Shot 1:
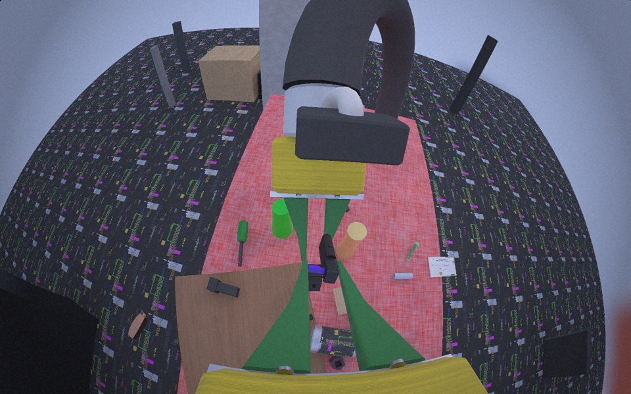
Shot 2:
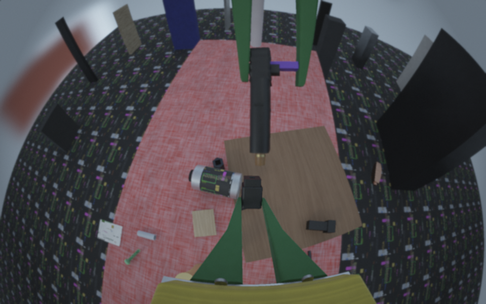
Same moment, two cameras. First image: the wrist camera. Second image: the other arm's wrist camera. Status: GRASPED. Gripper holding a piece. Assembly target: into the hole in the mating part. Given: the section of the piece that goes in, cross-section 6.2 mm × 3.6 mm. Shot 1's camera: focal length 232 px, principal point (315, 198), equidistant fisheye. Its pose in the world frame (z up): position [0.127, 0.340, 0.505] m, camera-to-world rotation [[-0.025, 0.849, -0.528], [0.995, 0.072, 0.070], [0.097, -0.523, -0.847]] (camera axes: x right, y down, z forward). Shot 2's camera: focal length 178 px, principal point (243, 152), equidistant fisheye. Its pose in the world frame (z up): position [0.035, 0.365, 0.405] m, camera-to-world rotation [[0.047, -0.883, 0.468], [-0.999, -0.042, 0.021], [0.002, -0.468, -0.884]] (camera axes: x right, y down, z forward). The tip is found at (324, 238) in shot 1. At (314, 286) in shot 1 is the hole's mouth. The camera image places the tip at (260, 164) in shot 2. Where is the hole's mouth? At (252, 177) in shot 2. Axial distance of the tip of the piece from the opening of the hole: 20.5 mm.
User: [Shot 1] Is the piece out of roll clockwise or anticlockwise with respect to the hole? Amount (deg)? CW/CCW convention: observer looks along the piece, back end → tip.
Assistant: Unclear from this view: somewhere between 59° clockwise and 3° clockwise. I'd look again from closer, or from another side.

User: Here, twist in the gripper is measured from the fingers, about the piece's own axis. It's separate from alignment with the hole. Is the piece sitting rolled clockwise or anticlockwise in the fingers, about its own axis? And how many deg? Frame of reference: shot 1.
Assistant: Hard to tell from this view: probably between 52° clockwise and 4° anticlockwise. I'd look again from closer, or from another side.

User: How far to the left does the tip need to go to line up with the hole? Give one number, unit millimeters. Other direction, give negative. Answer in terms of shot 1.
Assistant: 11.0

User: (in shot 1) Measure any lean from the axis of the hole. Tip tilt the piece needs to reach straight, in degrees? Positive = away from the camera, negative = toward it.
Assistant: -3°

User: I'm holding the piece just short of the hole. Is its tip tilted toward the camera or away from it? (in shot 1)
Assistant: Away from the camera.

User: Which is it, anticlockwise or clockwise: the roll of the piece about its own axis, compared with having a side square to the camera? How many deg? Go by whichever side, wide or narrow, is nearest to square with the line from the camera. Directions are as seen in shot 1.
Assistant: Unclear from this view: probably between 48° clockwise and 8° anticlockwise. A closer look or another angle would help.

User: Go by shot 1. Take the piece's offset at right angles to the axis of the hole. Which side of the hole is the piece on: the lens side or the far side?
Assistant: the lens side

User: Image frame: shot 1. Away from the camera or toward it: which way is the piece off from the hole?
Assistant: toward
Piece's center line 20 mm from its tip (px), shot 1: (327, 254)
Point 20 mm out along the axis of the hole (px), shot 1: (314, 301)
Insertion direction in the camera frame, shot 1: [-0.03, -0.45, 0.89]
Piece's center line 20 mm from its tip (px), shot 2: (261, 110)
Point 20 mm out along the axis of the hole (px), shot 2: (253, 153)
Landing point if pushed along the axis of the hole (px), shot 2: (257, 215)
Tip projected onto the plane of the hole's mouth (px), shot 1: (322, 223)
